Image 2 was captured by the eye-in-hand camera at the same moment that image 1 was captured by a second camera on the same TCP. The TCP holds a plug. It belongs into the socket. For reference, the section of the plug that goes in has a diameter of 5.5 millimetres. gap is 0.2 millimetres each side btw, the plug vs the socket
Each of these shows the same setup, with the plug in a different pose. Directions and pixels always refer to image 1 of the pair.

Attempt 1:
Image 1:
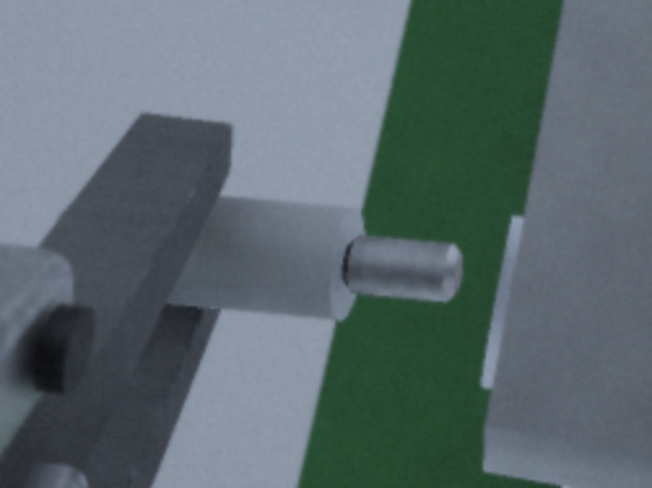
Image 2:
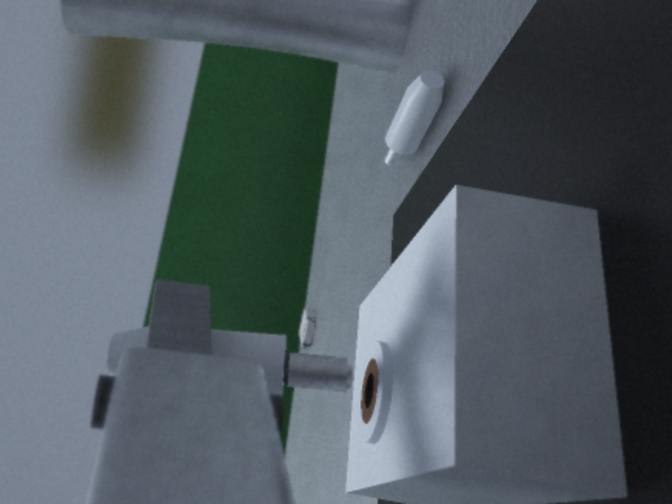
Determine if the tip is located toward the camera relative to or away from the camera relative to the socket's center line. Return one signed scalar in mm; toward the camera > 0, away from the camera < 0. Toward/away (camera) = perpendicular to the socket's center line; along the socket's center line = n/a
4
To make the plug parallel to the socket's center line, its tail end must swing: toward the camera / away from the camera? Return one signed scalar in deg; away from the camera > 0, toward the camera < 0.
-7

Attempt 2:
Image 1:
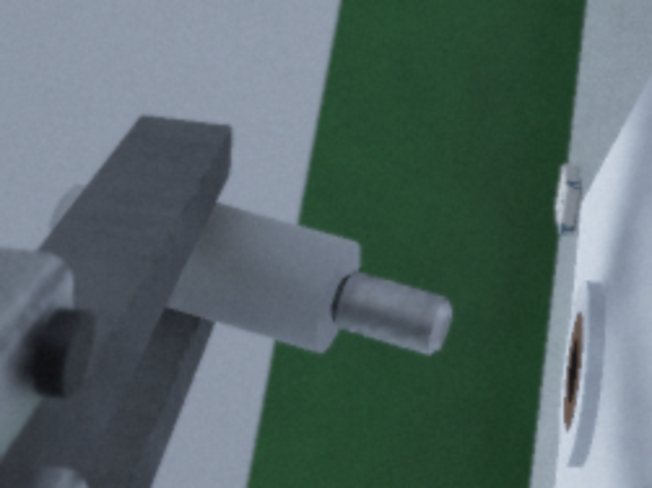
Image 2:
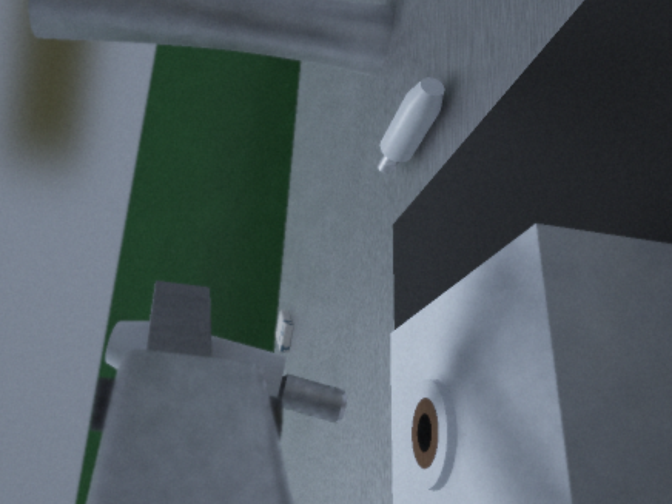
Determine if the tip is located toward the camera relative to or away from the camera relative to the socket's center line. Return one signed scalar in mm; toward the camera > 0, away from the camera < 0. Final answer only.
-3
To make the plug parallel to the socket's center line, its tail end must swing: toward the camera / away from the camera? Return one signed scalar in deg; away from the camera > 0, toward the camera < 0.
-9

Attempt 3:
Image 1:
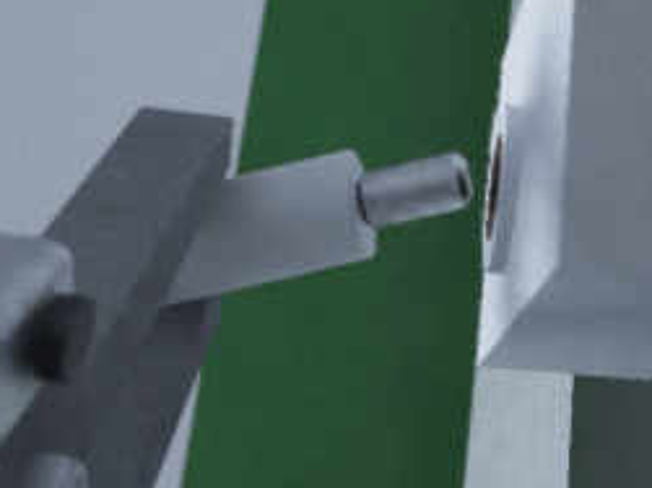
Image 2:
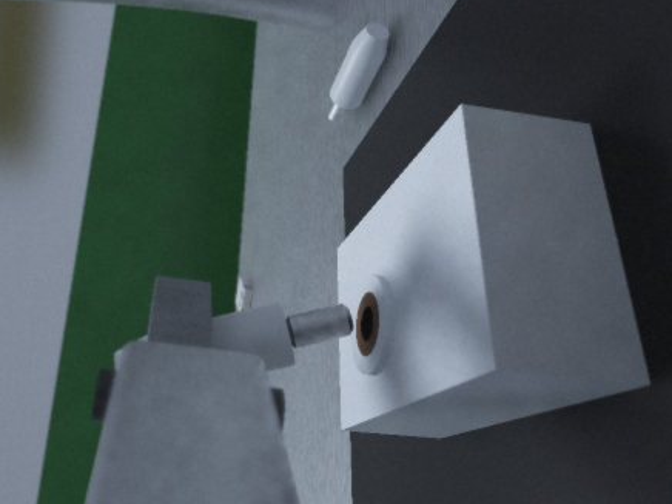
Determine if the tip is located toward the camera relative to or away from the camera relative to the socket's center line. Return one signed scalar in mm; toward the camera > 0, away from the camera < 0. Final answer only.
-1
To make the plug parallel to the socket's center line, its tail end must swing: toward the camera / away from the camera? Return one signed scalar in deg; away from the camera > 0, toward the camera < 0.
-10
